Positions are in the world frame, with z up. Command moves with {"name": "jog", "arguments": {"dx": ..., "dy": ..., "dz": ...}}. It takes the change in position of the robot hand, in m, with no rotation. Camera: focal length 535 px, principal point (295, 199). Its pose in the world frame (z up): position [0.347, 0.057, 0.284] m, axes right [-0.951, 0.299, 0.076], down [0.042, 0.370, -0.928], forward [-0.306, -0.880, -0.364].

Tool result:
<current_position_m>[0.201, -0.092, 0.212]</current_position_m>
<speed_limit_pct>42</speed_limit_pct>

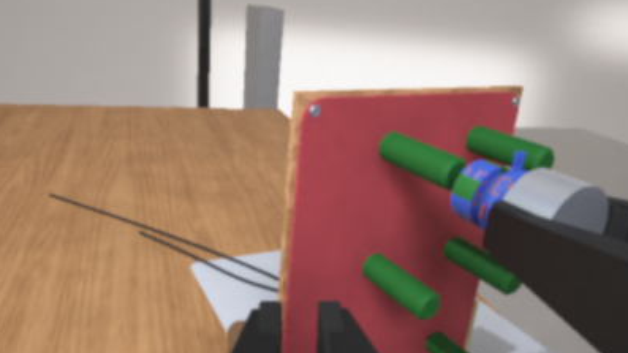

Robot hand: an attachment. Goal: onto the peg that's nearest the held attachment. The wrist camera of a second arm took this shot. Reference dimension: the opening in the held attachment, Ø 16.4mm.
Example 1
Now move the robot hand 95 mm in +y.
{"name": "jog", "arguments": {"dx": 0.000, "dy": 0.095, "dz": 0.000}}

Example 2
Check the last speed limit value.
42%

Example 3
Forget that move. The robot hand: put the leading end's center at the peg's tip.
{"name": "jog", "arguments": {"dx": 0.002, "dy": -0.010, "dz": 0.003}}
